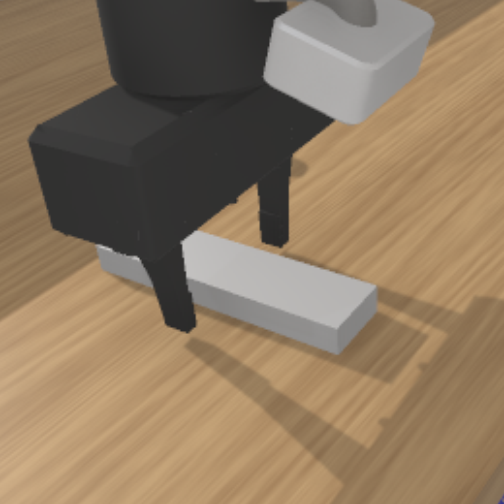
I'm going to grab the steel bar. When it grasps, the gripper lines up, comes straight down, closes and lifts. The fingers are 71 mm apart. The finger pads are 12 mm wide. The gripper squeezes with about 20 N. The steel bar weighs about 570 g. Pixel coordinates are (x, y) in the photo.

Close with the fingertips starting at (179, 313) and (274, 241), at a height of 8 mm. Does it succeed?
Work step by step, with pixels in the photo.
Way in: clear.
The fingers overlap it by 7 mm from their tips.
Width at the pads: 35 mm
Once gripped, the pads press on it head-on.
Weight: about 570 g
Center of mass: (230, 277), 1 mm horizontally from the middle of where it's gripped
The pads can hold that.
Answer: Yes
